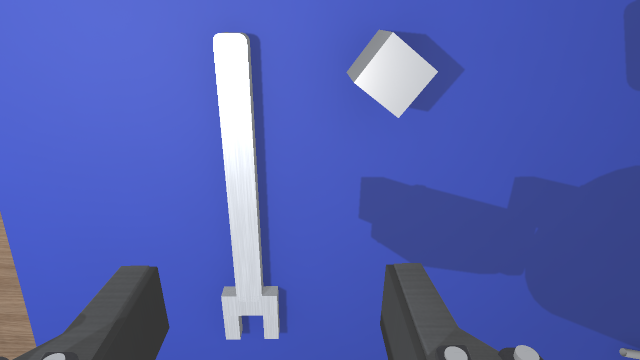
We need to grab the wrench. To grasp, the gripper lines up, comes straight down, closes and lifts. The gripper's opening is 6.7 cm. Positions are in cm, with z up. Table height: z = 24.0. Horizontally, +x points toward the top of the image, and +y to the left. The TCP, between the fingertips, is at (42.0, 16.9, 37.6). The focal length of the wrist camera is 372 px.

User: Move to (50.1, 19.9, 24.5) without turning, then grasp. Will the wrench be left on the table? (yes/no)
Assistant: yes

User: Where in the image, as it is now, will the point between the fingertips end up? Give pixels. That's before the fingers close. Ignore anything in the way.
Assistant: (231, 12)

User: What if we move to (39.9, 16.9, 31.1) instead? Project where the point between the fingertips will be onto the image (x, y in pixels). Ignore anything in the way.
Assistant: (287, 237)

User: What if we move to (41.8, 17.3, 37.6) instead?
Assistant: (261, 301)

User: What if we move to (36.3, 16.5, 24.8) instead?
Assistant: (299, 232)

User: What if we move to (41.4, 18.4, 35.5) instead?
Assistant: (238, 268)

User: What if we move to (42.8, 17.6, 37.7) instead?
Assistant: (251, 277)

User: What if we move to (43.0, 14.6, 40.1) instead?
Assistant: (360, 332)

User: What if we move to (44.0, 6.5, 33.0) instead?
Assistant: (536, 172)
